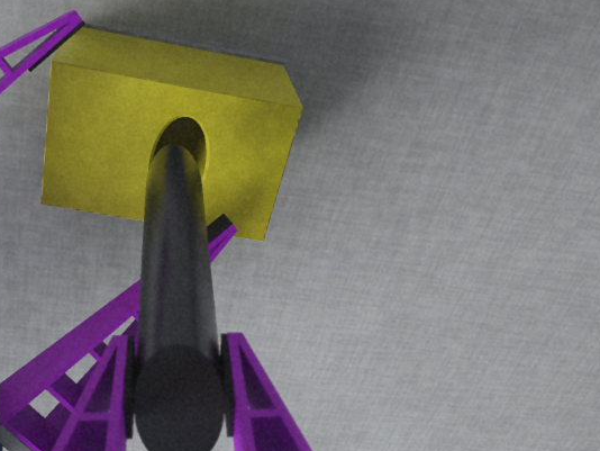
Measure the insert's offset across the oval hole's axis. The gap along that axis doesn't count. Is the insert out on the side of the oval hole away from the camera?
No
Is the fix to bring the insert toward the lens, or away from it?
Away from the lens, 2.1 mm.
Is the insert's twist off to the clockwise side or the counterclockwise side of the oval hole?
counterclockwise
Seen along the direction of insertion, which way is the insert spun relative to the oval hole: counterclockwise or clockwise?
It's spun counterclockwise.
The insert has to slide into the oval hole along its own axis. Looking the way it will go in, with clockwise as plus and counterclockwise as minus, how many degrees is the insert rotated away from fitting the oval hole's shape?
-12°
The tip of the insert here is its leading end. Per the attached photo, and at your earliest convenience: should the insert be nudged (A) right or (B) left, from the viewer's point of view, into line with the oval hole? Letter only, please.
A
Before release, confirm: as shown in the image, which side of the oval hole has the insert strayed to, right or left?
Left
